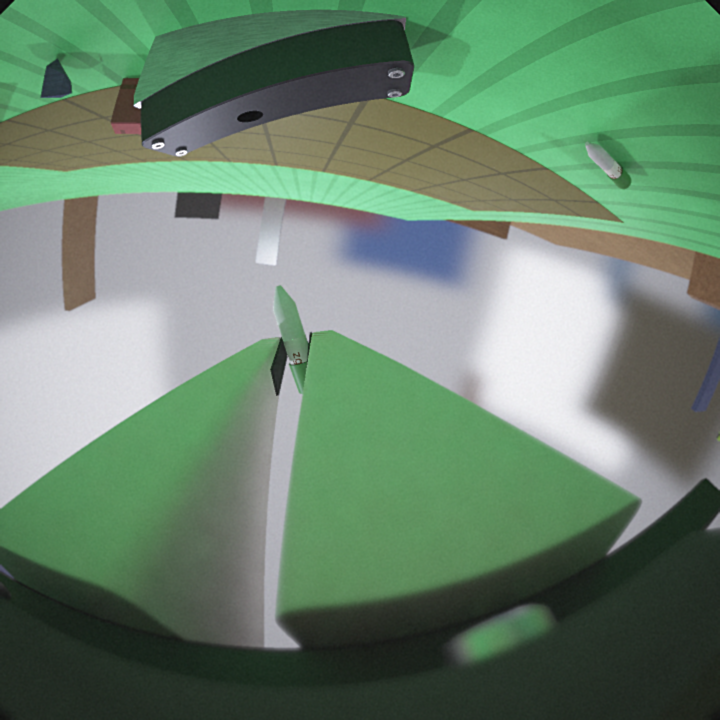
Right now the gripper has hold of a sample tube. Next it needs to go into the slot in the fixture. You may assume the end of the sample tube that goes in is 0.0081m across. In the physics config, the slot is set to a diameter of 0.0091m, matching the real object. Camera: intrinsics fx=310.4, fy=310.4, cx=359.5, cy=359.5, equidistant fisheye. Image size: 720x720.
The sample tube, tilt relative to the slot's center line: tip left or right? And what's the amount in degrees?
Left, 5°
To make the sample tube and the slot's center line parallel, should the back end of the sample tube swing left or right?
Left
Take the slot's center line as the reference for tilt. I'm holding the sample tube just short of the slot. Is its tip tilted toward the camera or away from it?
Away from the camera.
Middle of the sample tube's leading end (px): [278, 285]
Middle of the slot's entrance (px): [250, 116]
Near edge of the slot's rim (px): [249, 111]
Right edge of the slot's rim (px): [263, 114]
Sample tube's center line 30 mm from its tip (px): [304, 367]
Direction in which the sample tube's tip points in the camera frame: [-0.26, -0.92, -0.29]
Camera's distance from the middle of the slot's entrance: 11.8 cm
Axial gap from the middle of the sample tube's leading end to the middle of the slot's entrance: 61.6 mm
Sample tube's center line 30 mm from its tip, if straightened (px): [296, 367]
